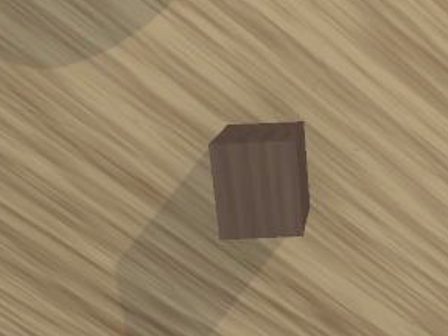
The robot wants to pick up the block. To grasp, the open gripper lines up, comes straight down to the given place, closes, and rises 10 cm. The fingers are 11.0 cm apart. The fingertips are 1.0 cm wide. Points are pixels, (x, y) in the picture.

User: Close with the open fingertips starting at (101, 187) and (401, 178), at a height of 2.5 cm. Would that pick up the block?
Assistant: Yes.
